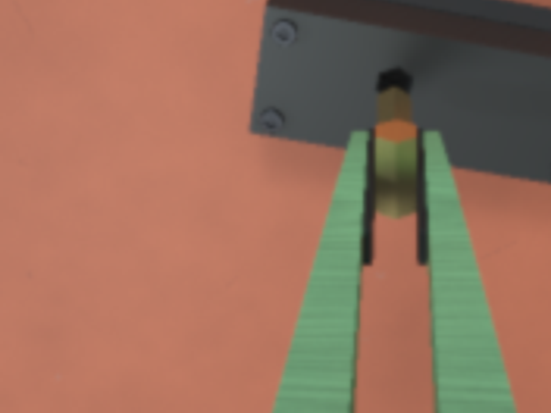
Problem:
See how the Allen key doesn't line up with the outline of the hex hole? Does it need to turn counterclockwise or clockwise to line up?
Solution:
clockwise
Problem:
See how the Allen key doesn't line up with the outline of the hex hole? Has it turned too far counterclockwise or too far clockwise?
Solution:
counterclockwise
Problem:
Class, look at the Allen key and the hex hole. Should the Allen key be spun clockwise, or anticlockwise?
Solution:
clockwise
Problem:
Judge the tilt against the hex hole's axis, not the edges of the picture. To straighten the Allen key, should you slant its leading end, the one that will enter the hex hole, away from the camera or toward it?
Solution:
toward
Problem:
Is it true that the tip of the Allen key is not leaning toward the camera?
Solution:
Yes
